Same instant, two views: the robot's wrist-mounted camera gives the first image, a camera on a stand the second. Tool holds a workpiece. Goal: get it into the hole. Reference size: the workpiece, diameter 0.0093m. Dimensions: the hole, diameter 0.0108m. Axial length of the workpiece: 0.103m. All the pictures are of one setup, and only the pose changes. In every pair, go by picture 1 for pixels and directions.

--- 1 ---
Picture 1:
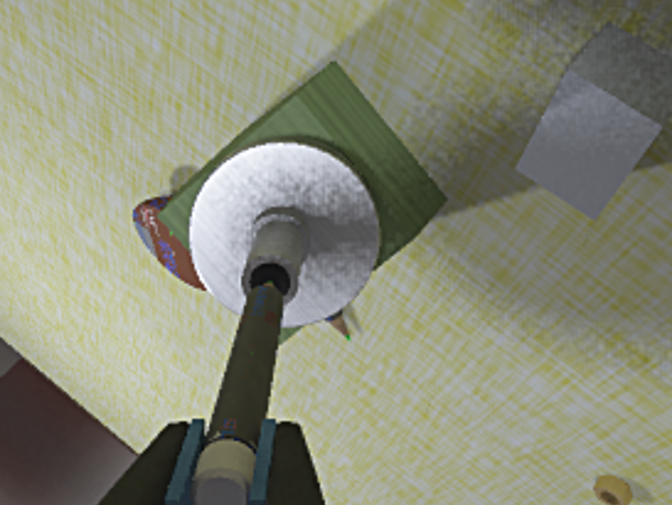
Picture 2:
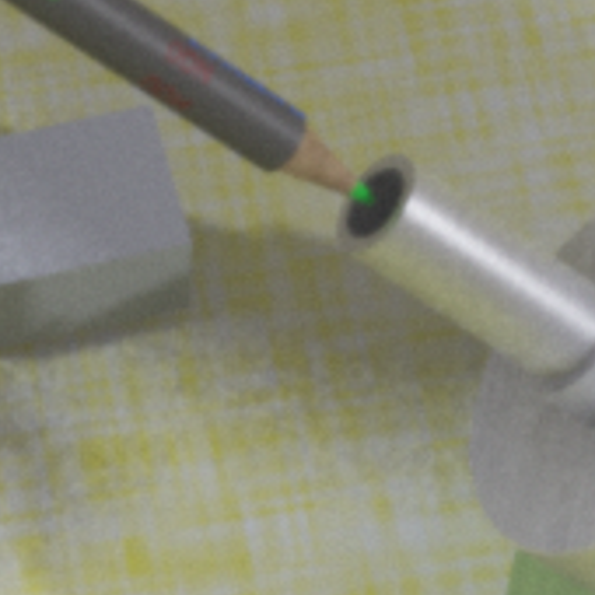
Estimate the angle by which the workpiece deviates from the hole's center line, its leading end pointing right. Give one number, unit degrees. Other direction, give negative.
0

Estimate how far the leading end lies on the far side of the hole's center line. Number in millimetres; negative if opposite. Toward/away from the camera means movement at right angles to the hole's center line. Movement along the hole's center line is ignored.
0.0

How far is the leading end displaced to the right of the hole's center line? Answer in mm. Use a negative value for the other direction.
0.0

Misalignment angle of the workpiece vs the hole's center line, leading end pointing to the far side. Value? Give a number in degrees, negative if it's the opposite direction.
0
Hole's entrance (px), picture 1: (269, 282)
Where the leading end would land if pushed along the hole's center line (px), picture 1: (269, 282)

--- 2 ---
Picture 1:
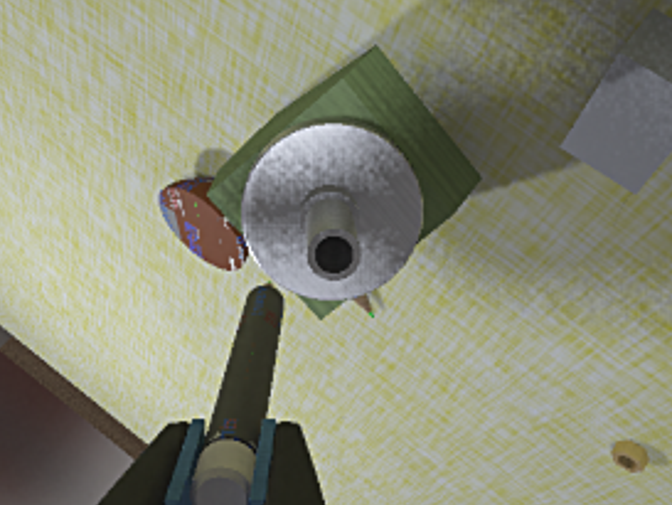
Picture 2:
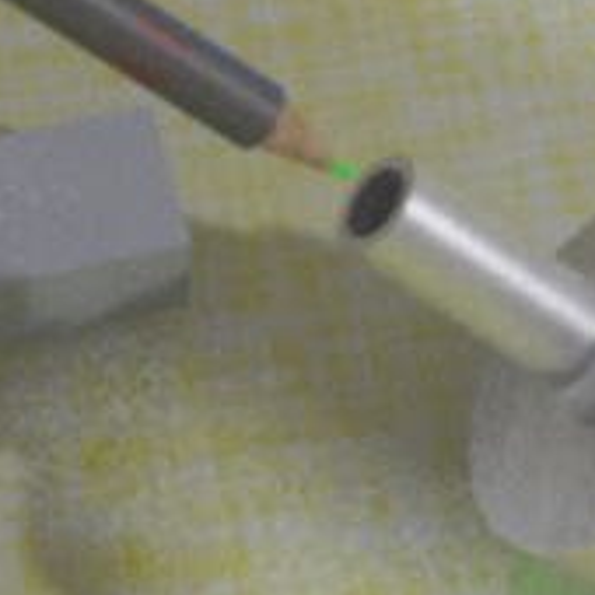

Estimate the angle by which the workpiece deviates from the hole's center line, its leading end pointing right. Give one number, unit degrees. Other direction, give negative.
2

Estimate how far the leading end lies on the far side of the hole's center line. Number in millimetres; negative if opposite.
2.9

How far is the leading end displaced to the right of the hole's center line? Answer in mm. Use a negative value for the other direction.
-17.1

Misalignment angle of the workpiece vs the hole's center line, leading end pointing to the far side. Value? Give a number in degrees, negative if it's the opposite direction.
1
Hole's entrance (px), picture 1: (334, 254)
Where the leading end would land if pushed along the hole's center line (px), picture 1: (271, 265)
